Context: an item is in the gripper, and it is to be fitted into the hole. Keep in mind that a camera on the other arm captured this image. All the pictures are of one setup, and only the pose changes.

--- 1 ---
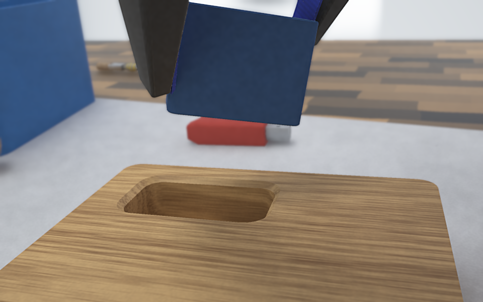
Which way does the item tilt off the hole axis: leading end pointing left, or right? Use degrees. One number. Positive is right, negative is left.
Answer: -12
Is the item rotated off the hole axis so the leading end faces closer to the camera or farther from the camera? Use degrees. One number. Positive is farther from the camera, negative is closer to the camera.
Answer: -3
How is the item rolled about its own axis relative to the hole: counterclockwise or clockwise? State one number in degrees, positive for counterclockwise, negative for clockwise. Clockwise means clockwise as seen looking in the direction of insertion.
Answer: 25
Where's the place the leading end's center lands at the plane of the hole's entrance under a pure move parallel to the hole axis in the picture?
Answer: [236, 186]
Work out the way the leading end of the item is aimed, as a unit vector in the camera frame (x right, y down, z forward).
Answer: [-0.15, 0.95, 0.29]
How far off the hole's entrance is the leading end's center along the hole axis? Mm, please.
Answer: 22.5 mm

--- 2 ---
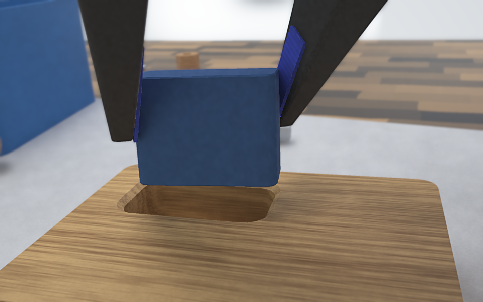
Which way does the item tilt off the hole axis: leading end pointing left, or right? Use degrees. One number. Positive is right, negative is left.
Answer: -2
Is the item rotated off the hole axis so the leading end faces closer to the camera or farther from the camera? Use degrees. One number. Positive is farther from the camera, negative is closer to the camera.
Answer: -6
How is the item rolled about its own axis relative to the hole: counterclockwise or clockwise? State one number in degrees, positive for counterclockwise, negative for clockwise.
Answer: 8
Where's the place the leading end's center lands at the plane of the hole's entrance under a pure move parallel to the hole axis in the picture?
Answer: [214, 203]
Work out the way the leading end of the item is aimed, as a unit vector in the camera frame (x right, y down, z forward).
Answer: [0.04, 0.97, 0.26]
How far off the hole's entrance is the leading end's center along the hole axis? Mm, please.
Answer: 8.3 mm

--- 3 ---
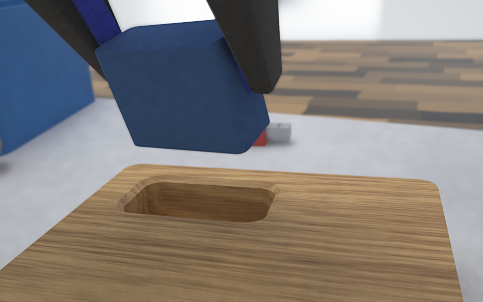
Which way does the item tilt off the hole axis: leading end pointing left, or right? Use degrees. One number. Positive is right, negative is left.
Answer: 12
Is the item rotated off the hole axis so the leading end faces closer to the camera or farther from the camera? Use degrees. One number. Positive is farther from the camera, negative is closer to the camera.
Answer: 9
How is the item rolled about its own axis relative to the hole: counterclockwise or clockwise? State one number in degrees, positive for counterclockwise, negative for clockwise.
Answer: -14
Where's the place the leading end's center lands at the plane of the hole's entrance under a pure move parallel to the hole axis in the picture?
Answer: [206, 200]
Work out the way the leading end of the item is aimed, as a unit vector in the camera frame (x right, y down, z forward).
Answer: [0.24, 0.82, 0.51]
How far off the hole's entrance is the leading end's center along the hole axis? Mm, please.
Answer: 19.8 mm
